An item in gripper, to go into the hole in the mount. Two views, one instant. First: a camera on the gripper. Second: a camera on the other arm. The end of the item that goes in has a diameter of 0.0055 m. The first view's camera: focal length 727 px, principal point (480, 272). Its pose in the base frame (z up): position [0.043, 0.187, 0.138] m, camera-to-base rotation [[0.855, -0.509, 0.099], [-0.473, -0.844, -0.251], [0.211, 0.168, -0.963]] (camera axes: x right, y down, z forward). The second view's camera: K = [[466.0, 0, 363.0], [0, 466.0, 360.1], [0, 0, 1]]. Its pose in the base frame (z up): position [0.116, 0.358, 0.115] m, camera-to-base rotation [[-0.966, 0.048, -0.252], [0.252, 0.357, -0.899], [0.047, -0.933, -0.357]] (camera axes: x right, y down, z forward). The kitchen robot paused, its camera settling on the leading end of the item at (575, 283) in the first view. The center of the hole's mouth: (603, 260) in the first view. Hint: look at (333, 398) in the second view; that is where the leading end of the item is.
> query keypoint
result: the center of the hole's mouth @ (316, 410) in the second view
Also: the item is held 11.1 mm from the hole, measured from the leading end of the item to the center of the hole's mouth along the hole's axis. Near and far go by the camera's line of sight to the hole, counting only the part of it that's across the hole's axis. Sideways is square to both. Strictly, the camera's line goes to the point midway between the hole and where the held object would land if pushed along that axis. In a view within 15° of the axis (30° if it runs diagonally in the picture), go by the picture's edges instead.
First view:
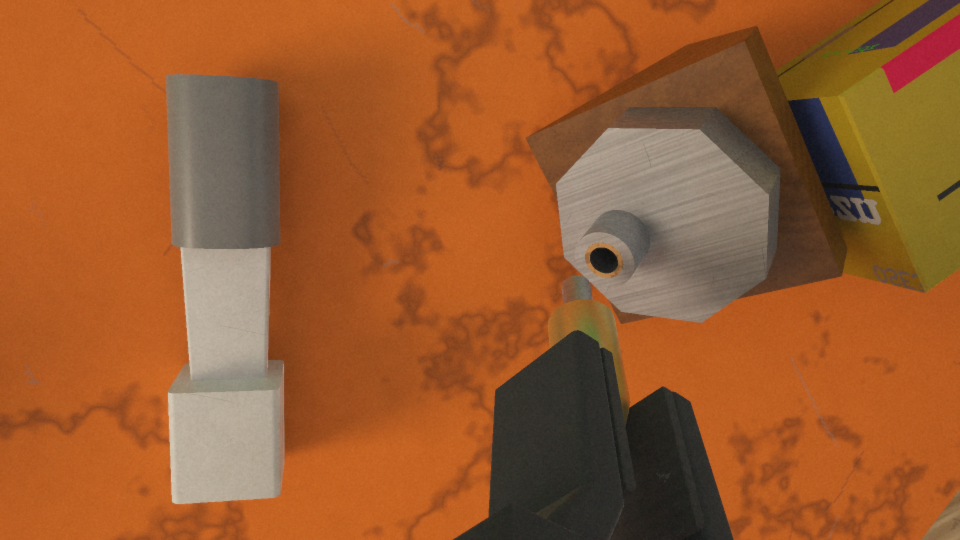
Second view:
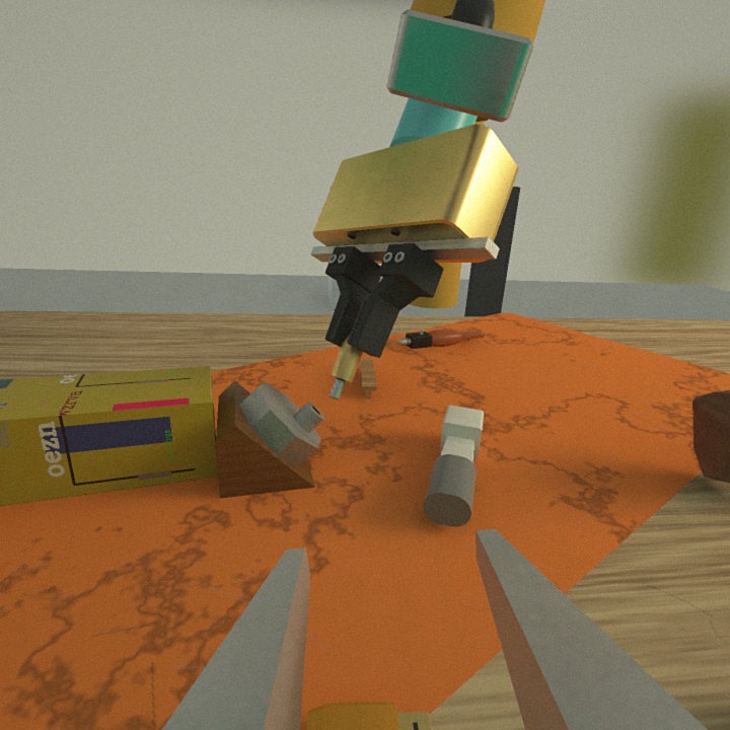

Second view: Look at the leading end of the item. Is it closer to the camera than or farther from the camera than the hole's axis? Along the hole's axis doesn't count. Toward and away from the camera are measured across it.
closer

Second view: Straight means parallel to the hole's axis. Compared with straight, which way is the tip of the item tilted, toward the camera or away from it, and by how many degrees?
Toward the camera, 12°

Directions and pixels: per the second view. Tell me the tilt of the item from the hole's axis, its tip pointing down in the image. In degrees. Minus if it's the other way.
26

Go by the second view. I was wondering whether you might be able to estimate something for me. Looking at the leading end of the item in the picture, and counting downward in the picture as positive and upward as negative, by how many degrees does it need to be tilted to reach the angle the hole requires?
-26°
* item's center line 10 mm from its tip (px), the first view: (580, 320)
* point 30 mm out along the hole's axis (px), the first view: (544, 342)
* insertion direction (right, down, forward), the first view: [0.47, -0.48, 0.74]
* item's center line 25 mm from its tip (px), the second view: (350, 354)
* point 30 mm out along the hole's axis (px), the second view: (357, 371)
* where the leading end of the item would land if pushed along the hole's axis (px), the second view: (318, 413)
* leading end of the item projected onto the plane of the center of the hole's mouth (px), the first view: (595, 256)
